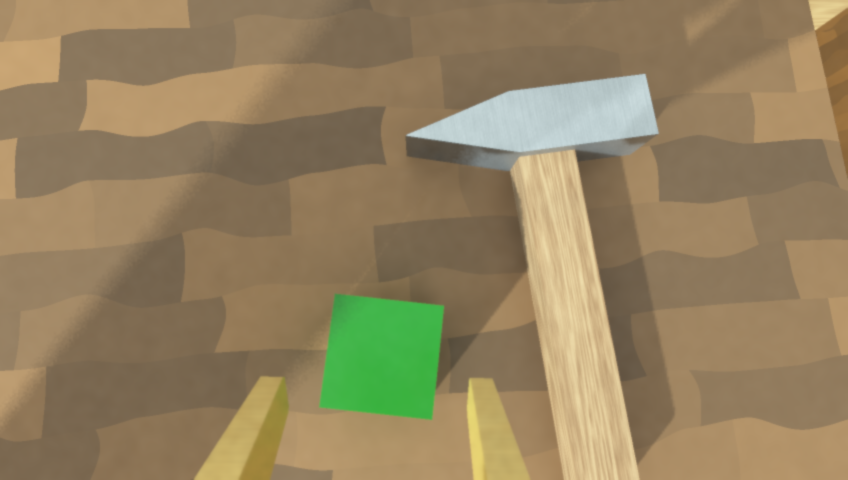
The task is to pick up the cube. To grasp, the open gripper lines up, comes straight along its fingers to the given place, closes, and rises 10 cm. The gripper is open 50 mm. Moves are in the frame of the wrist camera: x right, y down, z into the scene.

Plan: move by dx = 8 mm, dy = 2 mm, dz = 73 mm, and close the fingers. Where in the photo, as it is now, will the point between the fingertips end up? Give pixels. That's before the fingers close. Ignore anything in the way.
(413, 343)

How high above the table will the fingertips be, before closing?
11 mm

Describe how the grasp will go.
A finger hits the cube on the way in.
